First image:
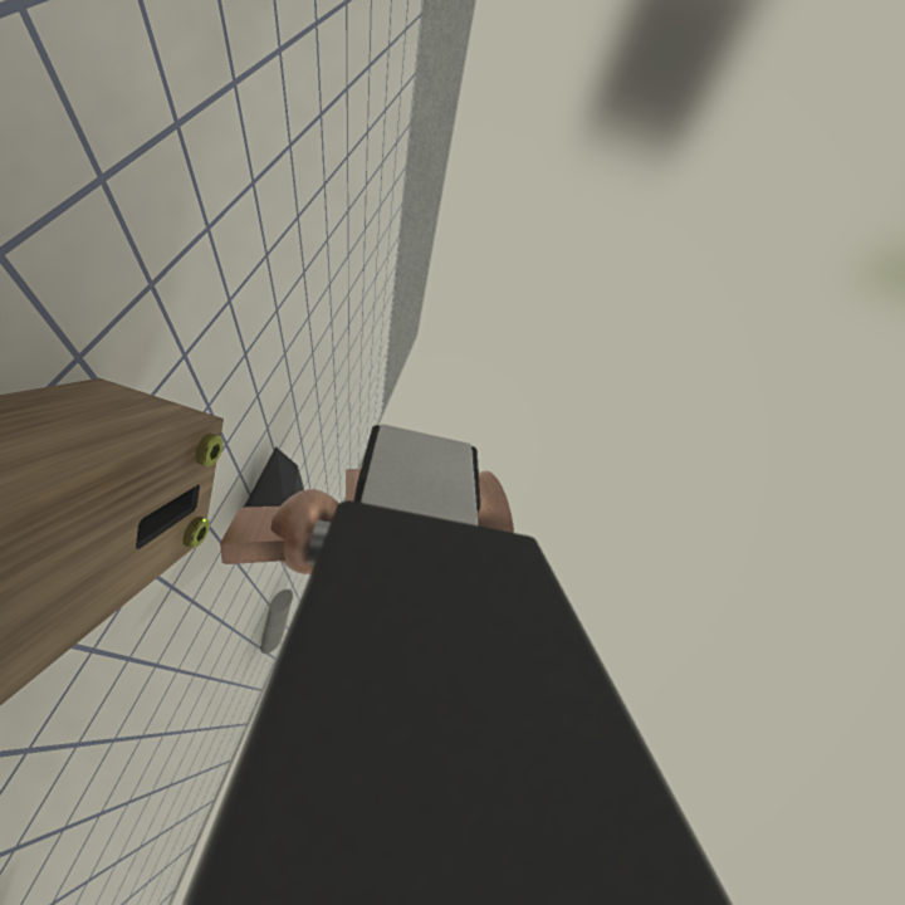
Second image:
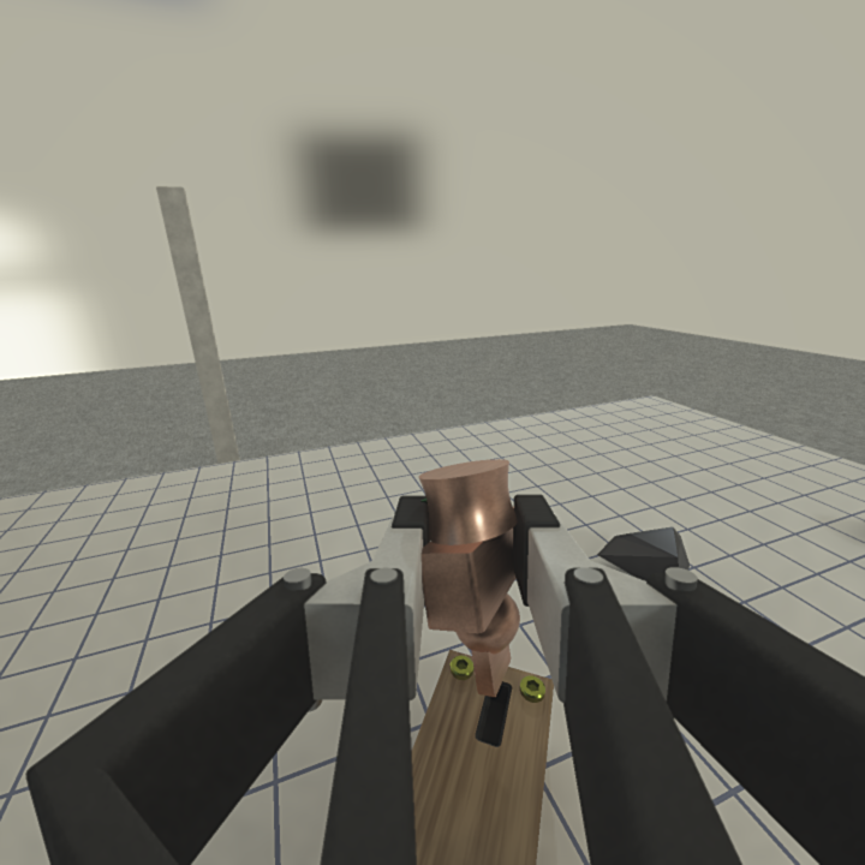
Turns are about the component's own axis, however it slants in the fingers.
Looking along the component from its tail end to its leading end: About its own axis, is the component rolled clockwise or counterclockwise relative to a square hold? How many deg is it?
clockwise, 22°
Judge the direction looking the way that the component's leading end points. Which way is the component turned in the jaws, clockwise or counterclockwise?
clockwise
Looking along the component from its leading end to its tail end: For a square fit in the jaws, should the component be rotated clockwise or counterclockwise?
clockwise
